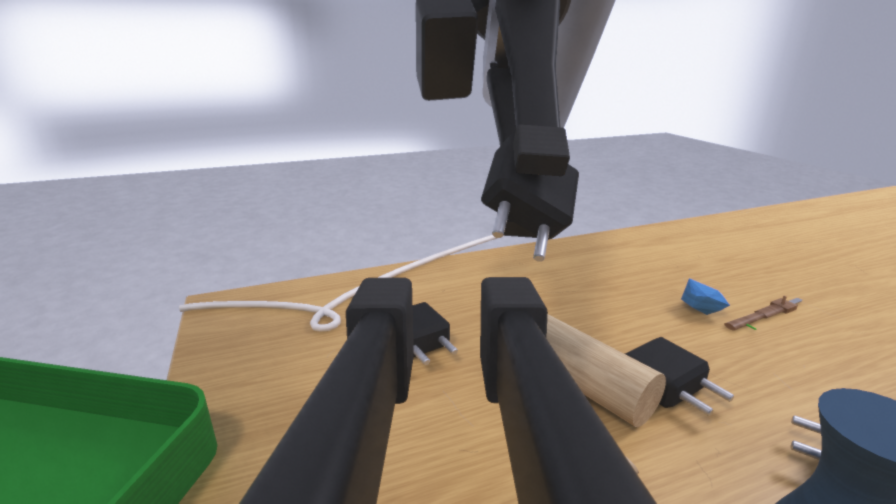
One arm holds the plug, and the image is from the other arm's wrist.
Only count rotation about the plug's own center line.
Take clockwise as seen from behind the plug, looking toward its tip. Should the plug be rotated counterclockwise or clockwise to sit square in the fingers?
clockwise
